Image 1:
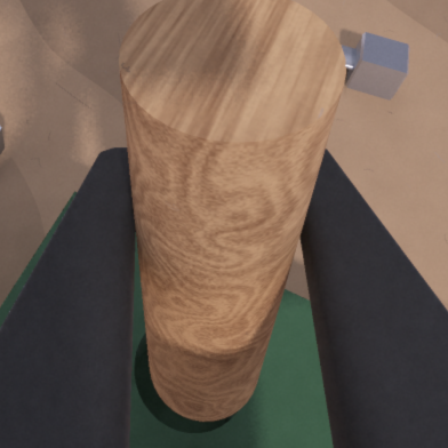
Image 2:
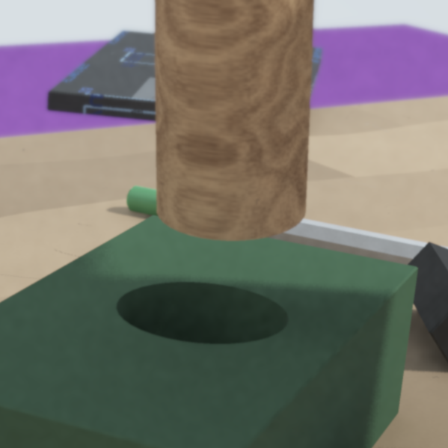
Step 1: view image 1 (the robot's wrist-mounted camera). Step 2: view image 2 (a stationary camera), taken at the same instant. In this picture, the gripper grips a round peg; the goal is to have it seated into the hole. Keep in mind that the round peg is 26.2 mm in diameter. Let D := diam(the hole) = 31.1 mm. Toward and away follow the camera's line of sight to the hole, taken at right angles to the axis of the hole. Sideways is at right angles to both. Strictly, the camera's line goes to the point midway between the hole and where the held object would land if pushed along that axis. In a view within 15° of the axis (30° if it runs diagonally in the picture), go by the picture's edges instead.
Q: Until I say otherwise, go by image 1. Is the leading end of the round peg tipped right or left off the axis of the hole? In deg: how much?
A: right, 9°
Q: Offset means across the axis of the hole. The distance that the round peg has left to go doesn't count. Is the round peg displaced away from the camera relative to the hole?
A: No
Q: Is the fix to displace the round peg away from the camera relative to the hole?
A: Yes
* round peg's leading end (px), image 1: (204, 361)
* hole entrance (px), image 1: (192, 368)
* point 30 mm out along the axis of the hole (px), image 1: (211, 332)
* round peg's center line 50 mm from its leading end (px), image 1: (213, 260)
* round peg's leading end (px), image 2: (230, 208)
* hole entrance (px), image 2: (202, 311)
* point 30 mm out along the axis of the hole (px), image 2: (215, 149)
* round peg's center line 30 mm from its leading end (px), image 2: (233, 43)
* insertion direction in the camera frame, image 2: [-0.06, 0.94, 0.34]
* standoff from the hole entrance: 20 mm
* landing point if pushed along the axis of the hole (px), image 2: (221, 312)
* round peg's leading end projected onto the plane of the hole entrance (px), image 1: (191, 382)
